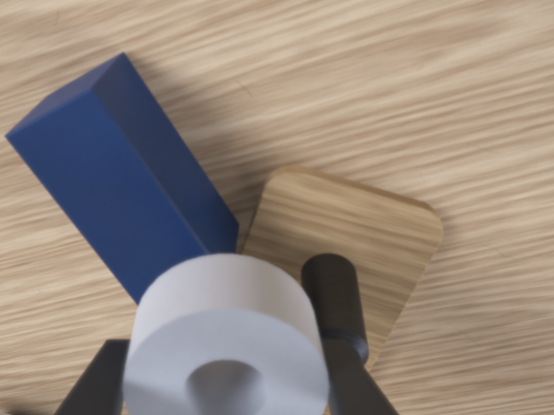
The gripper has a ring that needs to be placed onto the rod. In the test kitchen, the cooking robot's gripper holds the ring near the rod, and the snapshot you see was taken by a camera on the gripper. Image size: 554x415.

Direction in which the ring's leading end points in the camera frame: [0.00, -0.35, 0.94]
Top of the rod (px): (335, 359)
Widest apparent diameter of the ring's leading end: 179 px
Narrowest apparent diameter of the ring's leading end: 142 px
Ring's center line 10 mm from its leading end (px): (225, 366)
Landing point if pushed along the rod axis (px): (228, 306)
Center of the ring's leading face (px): (225, 328)
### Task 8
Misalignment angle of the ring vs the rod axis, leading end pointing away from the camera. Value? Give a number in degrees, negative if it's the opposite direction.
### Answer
3.3
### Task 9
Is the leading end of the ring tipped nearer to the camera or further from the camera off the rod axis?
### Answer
Further
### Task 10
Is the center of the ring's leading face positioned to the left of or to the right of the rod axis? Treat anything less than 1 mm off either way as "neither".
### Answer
Left
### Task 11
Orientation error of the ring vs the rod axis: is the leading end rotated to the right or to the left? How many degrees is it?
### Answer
6.9° left
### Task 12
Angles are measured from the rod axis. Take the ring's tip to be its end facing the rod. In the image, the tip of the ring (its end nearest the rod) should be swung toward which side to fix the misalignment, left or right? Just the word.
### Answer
right
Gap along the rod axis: 0.64 cm
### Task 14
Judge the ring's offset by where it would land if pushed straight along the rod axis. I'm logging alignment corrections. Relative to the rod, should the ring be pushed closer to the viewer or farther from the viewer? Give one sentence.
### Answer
It should be pushed farther from the viewer.
